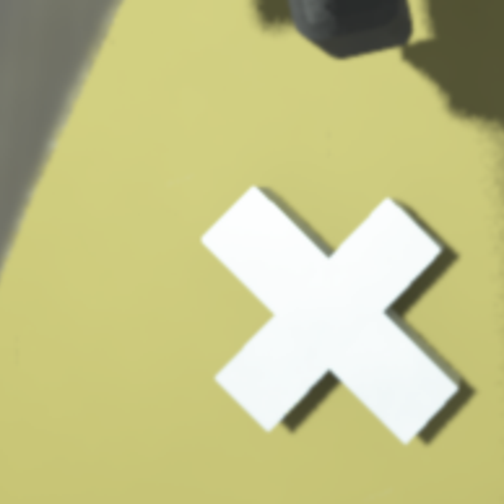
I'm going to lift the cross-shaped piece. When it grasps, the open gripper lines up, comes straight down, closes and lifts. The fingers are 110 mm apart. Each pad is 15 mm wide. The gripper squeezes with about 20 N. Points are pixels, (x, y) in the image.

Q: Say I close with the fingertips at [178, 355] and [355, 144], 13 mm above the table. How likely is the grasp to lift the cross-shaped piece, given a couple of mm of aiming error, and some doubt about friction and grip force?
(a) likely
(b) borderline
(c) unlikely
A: a
